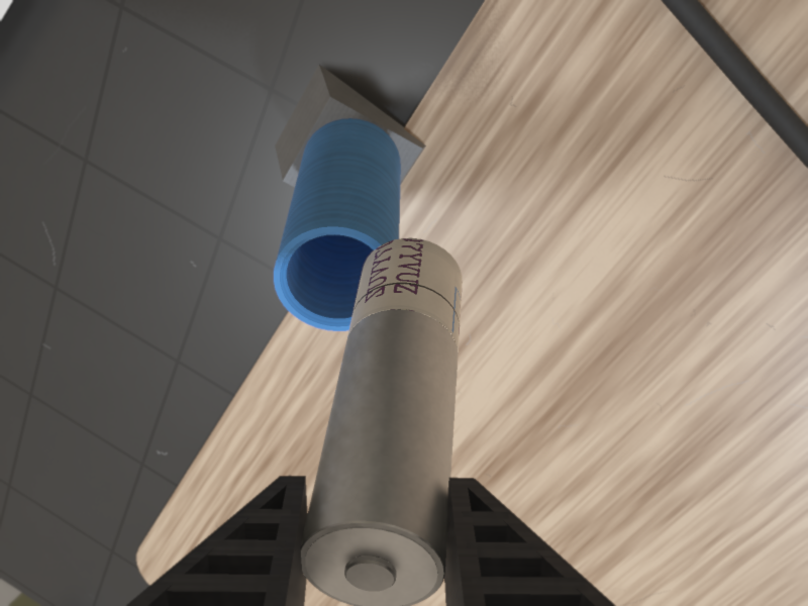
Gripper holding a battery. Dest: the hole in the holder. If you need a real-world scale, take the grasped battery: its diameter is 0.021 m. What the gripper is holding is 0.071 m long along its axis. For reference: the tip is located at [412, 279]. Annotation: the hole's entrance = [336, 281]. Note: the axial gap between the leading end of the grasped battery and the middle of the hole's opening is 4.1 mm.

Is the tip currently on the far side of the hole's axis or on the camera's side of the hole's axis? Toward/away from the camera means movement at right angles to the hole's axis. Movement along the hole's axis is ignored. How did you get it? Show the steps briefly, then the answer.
Tip at [412, 279], hole at [336, 281]
Gap along the axis ≈ 4.1 mm
Pushed straight in, it lands at [412, 268]
Its miss has a component of 17.7 px towards the camera
Scale that way ≈ 3.93 px/mm
Offset = 17.7 / 3.93 = 4.5 mm
Answer: camera's side

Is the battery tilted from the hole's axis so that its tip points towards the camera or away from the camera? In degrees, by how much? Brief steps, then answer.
Tip at [412, 279]
50 mm back along its center line: [386, 461]
If it were straight, that would be at [412, 450]
The difference has a component of 14.0 px away from the camera
At about 4.49 px/mm, that's 14.0 / 4.49 = 3.1 mm
Its tail end leans asin(3.1 / 50) = 4° that way, so its tip points towards the camera
Answer: towards, 4°

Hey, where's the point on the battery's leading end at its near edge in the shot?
[416, 237]

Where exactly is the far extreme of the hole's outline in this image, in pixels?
[334, 321]

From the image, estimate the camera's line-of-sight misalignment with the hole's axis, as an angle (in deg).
33°

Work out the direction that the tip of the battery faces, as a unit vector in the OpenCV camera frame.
[0.09, -0.61, 0.78]

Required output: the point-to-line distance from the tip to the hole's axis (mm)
16.7 mm
